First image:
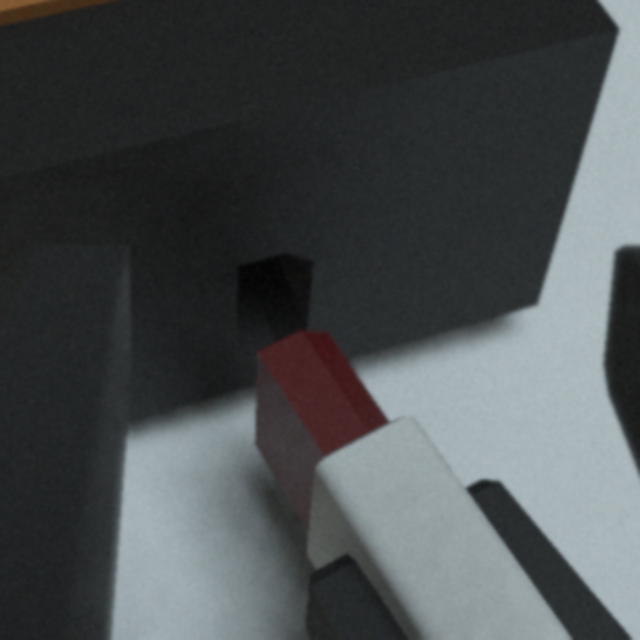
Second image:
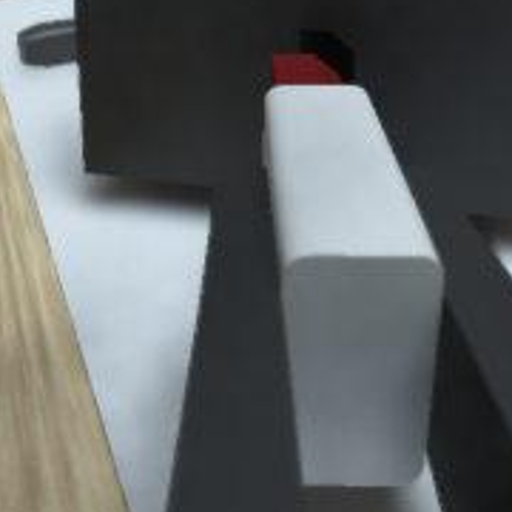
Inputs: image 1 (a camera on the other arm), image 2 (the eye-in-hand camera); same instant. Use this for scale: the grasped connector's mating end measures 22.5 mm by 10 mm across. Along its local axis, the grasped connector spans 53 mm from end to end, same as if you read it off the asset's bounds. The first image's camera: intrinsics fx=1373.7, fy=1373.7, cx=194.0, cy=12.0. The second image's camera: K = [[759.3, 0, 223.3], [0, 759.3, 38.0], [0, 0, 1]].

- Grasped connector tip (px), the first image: [289, 381]
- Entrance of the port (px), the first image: [273, 305]
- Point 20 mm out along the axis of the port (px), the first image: [328, 440]
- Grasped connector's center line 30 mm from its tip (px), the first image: [427, 593]
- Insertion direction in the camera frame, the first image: [-0.29, -0.67, 0.68]
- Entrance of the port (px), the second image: [320, 96]
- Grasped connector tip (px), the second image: [303, 122]
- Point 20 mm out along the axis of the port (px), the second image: [309, 149]
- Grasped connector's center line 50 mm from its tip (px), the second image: [352, 356]
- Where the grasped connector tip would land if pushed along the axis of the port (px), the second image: [310, 95]
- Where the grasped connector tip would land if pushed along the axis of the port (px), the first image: [260, 309]
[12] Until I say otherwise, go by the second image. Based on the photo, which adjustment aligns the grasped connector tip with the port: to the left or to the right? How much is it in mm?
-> Right, 1.7 mm
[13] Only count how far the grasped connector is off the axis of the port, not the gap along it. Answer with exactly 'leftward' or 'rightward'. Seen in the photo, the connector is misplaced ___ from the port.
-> leftward
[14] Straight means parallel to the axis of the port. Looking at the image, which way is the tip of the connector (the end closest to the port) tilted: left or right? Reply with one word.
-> left
